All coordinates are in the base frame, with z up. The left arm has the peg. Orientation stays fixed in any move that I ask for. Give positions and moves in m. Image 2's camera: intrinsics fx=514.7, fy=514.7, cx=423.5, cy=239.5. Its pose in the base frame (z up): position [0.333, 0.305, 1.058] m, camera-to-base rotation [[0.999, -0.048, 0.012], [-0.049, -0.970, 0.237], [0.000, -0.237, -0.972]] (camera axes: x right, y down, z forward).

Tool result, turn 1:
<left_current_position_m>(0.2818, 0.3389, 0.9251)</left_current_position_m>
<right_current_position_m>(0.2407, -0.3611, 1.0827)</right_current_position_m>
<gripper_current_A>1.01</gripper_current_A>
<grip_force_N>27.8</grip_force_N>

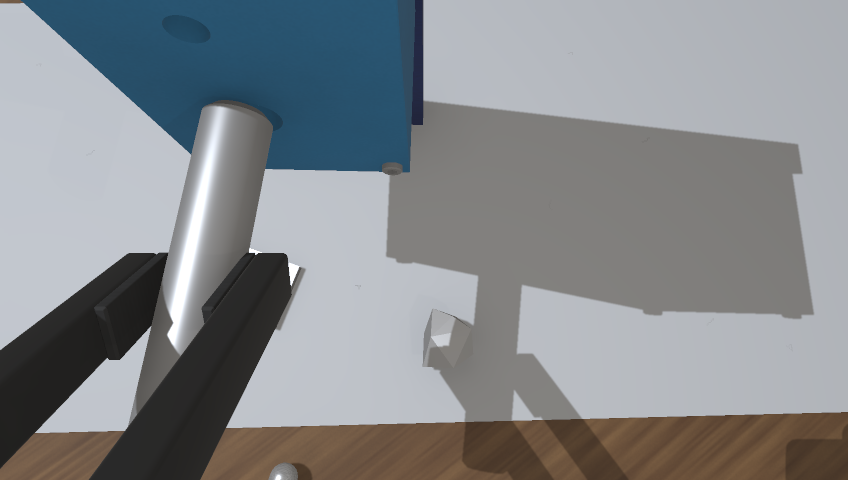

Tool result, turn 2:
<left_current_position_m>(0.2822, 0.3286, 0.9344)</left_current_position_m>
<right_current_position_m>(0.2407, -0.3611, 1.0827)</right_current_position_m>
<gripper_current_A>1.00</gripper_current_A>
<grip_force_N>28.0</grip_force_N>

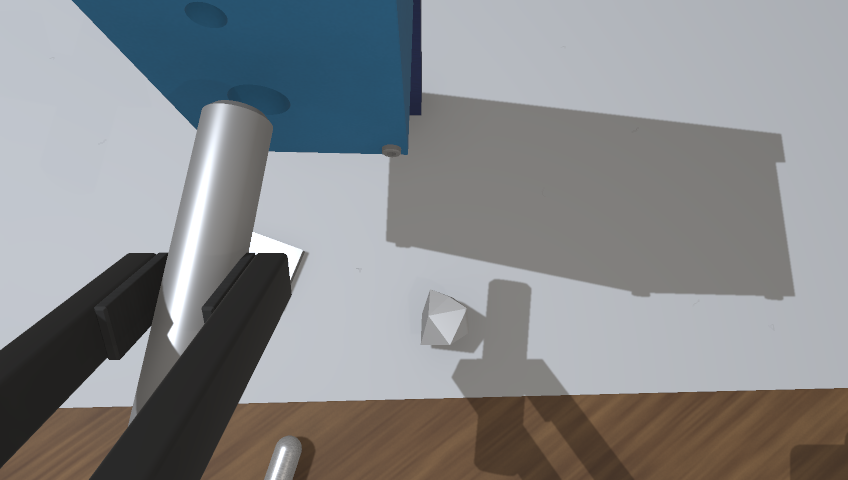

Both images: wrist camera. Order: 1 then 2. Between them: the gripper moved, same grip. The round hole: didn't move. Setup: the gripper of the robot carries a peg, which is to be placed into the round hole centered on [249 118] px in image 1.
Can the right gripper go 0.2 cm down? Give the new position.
(0.2407, -0.3611, 1.0807)
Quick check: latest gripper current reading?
1.00 A
